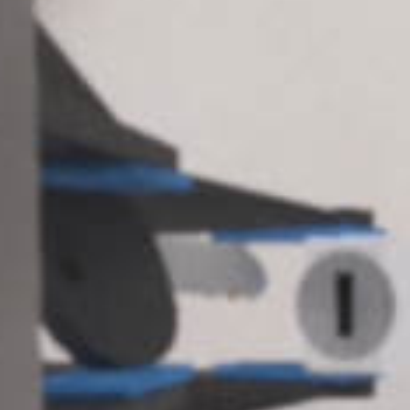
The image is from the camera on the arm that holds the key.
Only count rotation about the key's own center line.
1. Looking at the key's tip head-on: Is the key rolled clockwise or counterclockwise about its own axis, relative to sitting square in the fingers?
clockwise
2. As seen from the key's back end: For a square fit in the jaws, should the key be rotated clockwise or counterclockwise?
clockwise
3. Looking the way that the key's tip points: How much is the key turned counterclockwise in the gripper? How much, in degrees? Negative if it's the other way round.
23
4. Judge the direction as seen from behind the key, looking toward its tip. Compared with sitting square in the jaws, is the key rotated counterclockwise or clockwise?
counterclockwise
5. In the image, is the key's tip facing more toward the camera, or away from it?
away
